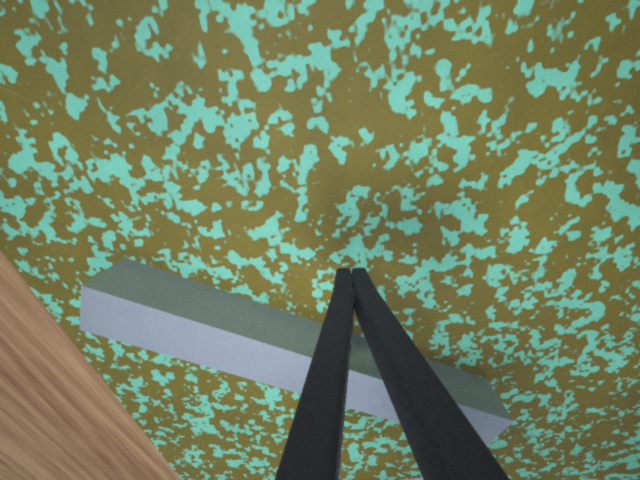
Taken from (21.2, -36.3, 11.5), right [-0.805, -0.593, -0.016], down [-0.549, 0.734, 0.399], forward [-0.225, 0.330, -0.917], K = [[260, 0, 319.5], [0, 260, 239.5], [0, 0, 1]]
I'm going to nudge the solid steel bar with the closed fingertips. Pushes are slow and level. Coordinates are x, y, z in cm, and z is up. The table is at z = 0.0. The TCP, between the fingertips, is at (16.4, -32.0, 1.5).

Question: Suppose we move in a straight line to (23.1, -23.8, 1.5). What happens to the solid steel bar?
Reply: It slides, and turns counterclockwise by about 10° (seen from above).

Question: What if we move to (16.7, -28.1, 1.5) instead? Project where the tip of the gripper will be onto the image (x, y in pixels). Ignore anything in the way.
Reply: (296, 330)

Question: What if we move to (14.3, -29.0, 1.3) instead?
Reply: (345, 339)

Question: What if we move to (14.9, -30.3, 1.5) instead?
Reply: (353, 321)

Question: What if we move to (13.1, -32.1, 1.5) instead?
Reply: (407, 314)

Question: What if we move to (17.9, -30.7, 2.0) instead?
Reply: (306, 290)
